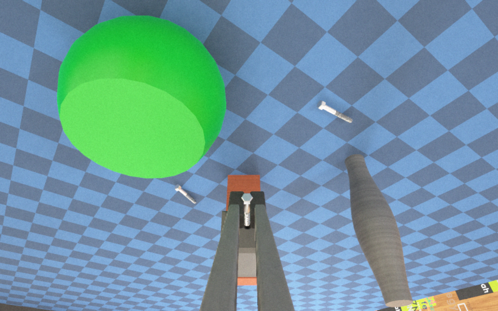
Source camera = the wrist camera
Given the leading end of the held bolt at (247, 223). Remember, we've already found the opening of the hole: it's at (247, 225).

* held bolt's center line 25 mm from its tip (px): (247, 197)
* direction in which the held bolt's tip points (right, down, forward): [0.00, 0.66, 0.75]
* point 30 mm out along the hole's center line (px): (247, 193)
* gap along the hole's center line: 2 mm
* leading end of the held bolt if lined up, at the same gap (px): (247, 223)
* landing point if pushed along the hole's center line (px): (247, 225)
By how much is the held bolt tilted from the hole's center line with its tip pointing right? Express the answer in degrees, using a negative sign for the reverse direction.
0
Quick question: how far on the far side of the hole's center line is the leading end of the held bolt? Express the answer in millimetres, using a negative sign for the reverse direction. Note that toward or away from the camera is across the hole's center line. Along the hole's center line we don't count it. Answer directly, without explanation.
0
